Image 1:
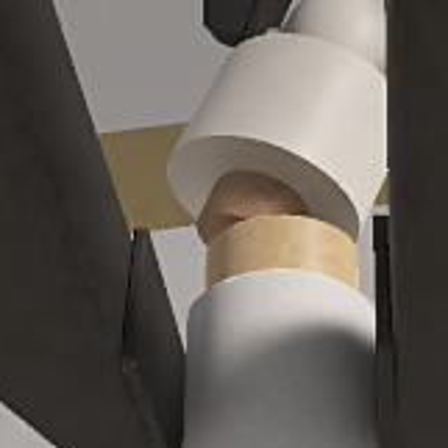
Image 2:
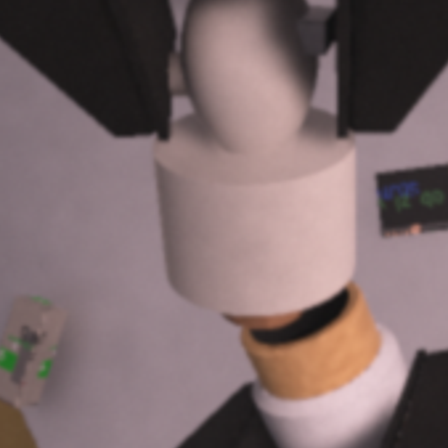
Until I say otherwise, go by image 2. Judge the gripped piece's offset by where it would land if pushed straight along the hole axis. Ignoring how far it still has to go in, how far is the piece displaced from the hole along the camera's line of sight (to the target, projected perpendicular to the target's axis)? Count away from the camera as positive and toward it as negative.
+2.0 mm
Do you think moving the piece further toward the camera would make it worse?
No
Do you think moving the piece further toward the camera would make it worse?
No
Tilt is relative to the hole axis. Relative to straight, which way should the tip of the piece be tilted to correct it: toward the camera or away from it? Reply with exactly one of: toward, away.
toward
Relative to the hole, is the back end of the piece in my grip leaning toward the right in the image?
Yes
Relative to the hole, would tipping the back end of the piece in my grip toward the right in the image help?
No
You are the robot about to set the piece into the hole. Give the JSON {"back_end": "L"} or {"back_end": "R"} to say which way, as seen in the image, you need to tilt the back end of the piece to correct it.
{"back_end": "L"}
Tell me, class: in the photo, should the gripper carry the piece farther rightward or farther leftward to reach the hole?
It should carry it farther rightward.
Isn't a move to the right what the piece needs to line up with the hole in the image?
Yes
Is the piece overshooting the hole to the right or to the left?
left
